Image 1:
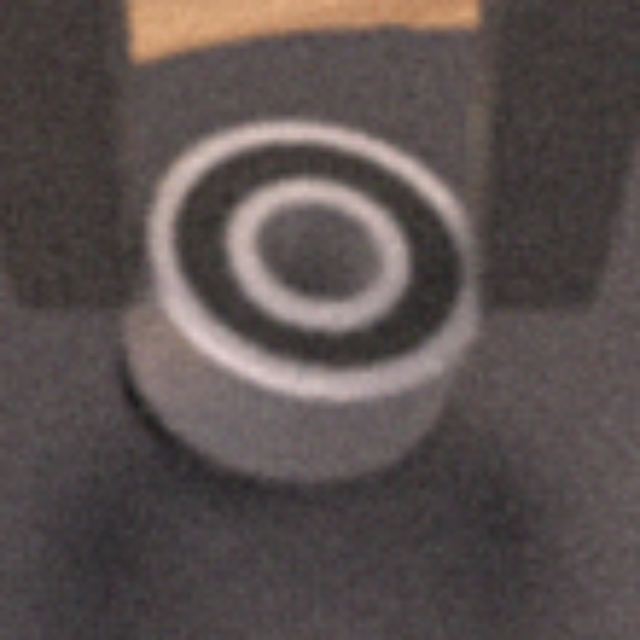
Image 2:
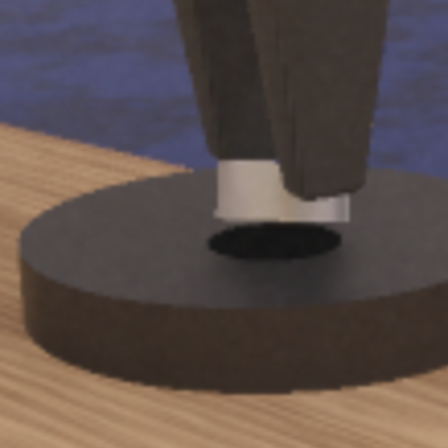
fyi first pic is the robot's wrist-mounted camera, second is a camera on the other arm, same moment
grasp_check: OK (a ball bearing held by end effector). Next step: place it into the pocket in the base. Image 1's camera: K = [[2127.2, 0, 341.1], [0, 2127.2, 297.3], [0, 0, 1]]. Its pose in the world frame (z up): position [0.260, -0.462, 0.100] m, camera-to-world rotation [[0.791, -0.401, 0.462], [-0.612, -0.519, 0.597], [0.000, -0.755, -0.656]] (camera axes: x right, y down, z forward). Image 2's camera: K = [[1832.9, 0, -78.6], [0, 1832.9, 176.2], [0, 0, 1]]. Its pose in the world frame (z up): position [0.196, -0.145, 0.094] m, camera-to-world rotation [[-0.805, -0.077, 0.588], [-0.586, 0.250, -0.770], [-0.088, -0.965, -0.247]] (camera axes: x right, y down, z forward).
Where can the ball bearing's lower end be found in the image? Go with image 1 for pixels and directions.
(289, 342)
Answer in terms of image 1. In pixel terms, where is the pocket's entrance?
(283, 357)
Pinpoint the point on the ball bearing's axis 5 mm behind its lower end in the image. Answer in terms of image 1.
(306, 290)
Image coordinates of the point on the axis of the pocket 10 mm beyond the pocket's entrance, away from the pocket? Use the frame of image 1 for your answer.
(280, 229)
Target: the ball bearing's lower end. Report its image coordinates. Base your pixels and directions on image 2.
(282, 220)
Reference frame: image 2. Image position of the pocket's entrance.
(273, 240)
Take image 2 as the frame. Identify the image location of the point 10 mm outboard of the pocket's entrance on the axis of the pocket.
(271, 176)
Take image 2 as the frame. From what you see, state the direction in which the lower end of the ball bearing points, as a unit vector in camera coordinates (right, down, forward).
[-0.03, 1.00, -0.01]
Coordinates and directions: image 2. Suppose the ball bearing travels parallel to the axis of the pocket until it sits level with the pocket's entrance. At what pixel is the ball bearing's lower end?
(283, 238)
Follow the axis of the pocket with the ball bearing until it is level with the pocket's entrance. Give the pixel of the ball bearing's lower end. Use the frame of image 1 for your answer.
(290, 377)
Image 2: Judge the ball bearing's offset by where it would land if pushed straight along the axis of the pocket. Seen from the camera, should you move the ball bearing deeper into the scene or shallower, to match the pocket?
Shallower
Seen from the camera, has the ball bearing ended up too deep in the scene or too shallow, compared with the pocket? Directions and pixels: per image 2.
Too deep
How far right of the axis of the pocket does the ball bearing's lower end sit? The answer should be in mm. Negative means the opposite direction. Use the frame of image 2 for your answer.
1
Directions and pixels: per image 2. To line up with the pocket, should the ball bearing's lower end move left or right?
Left
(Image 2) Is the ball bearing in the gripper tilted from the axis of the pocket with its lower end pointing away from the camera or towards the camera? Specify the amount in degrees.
Towards, 16°
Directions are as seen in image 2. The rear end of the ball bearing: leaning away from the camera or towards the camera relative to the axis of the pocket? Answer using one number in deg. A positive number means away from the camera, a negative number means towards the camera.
16
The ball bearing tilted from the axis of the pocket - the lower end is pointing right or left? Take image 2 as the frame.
Left
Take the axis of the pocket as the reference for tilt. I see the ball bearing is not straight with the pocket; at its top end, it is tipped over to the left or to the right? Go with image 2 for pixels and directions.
It is tipped to the right.
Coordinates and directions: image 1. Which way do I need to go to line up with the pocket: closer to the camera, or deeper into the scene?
Deeper into the scene.
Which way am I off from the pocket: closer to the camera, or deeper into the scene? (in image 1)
Closer to the camera.
